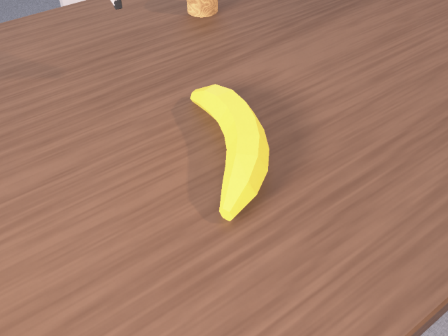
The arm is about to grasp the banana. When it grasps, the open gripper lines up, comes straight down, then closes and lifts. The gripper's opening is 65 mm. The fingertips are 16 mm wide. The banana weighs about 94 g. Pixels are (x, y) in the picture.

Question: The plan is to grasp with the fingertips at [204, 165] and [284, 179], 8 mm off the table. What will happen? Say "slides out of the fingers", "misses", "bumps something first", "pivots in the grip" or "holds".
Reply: holds
